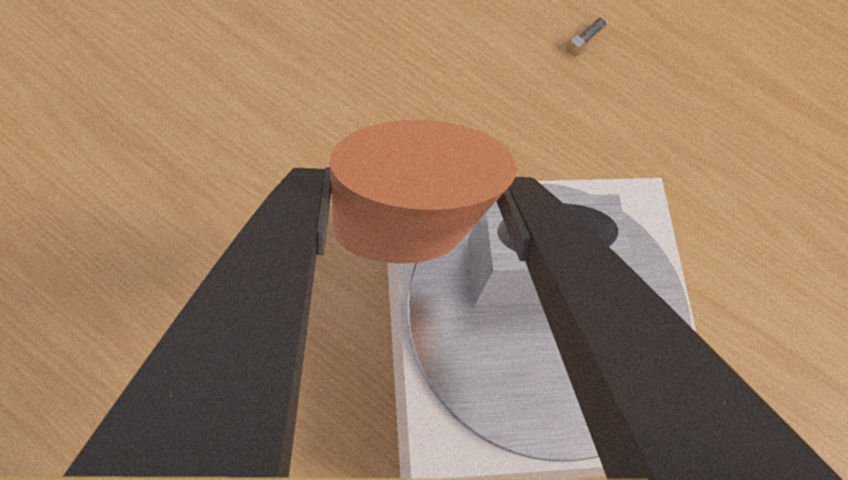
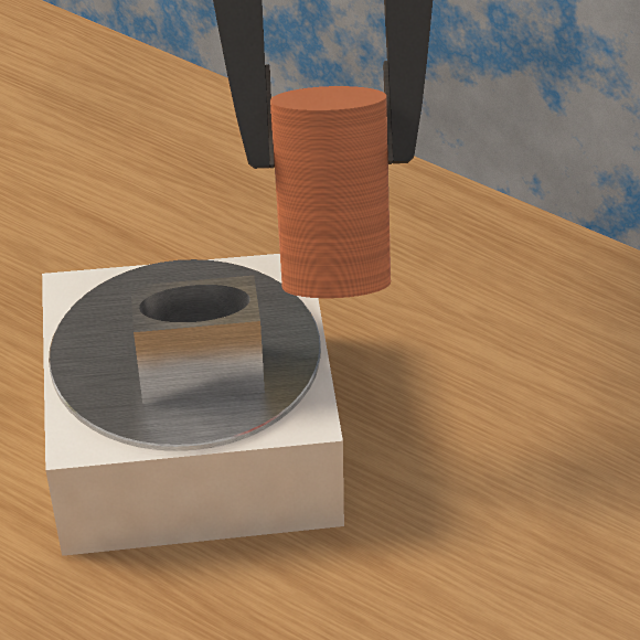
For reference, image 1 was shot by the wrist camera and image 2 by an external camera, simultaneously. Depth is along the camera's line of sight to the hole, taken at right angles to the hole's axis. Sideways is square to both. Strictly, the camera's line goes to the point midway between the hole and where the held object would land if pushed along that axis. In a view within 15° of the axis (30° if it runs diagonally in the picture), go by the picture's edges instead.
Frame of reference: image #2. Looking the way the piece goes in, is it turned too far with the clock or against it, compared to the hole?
With it
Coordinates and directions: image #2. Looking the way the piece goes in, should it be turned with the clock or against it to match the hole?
Against it
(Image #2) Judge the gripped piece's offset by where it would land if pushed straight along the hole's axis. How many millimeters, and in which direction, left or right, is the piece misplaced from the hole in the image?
44.8 mm, right
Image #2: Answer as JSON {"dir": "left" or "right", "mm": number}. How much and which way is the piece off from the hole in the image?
{"dir": "right", "mm": 44.8}
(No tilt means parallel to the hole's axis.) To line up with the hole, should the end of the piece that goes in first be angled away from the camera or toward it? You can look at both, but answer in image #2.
away
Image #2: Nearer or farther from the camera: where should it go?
nearer
